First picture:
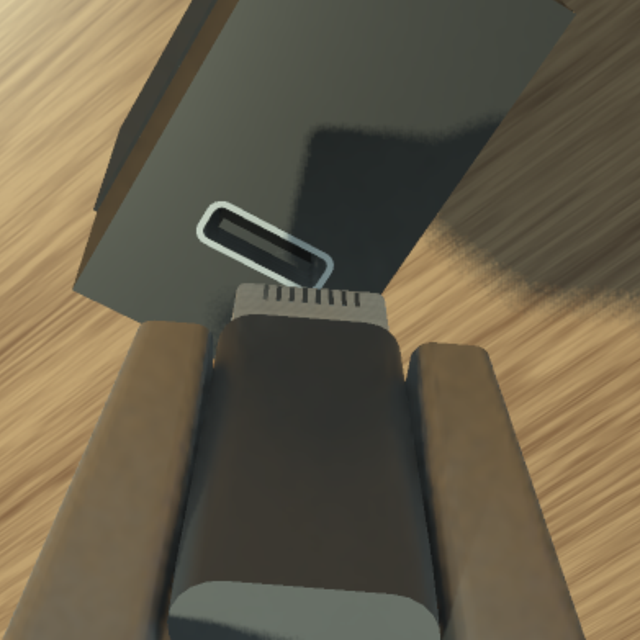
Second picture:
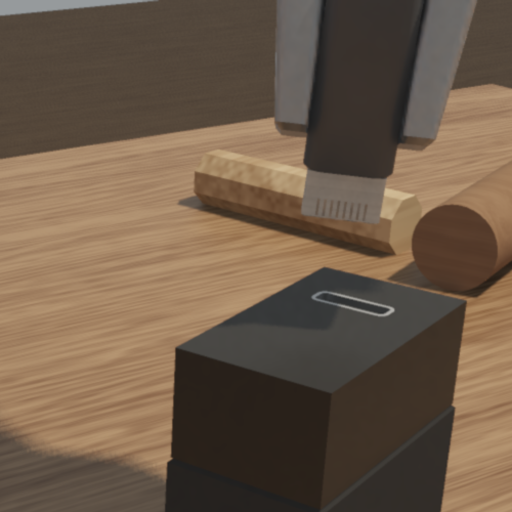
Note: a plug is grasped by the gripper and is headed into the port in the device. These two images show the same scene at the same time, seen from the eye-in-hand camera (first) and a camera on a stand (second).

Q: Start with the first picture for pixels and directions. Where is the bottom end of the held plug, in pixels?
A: (309, 305)

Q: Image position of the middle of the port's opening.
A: (265, 248)

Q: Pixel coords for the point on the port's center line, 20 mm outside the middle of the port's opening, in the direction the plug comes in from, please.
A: (267, 332)

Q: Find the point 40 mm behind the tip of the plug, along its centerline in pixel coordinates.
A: (305, 551)

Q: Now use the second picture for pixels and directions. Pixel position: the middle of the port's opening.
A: (352, 303)

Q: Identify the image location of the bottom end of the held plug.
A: (339, 216)

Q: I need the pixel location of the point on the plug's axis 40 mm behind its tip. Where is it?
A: (372, 12)

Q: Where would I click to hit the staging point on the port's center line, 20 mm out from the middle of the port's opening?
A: (362, 209)

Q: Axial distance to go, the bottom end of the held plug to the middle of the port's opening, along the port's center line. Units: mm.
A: 19.1 mm

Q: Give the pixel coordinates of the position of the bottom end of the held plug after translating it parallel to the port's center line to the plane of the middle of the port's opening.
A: (331, 307)

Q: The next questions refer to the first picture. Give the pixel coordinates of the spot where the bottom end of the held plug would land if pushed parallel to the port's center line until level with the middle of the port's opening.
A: (302, 228)

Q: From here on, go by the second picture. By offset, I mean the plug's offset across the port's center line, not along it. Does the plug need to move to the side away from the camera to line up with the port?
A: Yes

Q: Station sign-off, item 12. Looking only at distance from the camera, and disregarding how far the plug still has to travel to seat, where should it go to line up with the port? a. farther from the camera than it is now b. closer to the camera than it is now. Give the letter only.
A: a

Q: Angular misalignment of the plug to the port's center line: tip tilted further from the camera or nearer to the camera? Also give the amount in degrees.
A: further, 3 degrees

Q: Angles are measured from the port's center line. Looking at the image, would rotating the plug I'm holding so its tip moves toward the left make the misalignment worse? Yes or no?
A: Yes

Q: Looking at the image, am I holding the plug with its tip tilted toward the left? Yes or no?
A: Yes

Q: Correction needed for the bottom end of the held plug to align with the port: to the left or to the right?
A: right

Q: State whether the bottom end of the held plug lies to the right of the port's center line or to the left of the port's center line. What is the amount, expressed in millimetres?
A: left, 4.1 mm

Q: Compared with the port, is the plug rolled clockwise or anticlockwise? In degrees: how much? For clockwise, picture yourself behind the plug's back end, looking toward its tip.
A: anticlockwise, 26 degrees

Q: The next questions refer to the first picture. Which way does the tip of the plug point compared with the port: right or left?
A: Right

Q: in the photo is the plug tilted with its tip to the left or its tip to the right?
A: right
